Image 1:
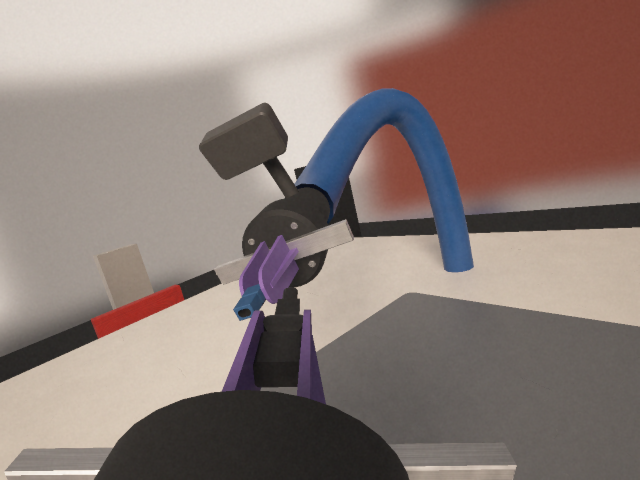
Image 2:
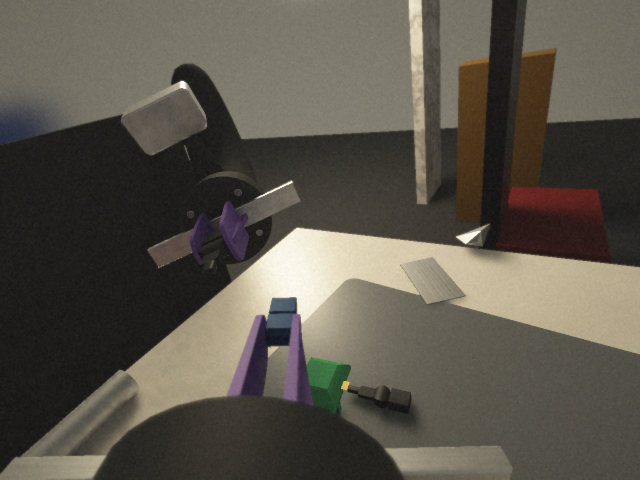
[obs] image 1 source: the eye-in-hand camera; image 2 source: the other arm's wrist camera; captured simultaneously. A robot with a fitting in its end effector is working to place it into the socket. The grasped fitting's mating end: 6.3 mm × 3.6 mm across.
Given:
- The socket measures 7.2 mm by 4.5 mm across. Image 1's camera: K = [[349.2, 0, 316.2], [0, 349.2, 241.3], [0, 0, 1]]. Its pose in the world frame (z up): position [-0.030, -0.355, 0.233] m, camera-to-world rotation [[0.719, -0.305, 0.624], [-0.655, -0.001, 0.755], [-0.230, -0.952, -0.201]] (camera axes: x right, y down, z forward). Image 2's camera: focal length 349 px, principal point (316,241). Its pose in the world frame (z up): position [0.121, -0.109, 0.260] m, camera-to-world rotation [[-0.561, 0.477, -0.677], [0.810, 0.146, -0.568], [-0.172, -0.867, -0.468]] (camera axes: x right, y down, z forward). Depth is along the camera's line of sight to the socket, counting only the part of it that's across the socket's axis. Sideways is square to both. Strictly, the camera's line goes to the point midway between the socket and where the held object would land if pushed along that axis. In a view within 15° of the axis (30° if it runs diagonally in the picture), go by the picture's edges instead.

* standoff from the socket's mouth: 12.5 mm
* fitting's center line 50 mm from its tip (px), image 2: (219,239)
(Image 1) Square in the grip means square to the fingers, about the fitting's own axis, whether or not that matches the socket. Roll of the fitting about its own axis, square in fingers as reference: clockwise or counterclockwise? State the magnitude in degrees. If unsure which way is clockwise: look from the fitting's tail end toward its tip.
0°
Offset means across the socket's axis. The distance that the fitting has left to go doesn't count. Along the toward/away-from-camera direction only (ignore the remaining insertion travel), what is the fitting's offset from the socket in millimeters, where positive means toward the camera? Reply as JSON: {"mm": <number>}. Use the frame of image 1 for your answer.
{"mm": 32.3}
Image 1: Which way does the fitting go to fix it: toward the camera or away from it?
Away from the camera, 32.3 mm.
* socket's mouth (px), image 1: (244,313)
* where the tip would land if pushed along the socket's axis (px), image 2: (199,286)
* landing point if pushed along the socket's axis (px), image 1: (296,277)
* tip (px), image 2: (207,273)
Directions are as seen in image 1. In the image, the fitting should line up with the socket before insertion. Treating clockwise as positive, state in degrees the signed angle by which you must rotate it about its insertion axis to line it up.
-22°
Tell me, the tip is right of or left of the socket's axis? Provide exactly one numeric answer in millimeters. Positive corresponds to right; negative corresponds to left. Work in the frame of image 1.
14.4
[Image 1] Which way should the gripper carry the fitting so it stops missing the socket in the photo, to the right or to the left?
It should carry it to the left.
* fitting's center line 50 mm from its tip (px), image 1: (278,371)
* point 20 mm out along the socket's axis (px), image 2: (288,283)
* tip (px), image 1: (290,291)
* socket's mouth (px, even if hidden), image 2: (284,305)
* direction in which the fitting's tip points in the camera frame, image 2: [0.15, 0.31, -0.94]
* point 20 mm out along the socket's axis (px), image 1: (229,337)
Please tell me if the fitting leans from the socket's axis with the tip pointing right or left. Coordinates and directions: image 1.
left
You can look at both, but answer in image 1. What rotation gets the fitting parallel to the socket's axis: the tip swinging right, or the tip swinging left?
right
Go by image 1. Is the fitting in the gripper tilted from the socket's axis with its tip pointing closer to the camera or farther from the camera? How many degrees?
farther, 5°
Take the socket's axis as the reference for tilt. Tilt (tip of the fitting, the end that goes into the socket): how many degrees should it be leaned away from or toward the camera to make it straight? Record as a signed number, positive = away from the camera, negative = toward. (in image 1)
-5°
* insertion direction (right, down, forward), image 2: [0.01, 0.34, -0.94]
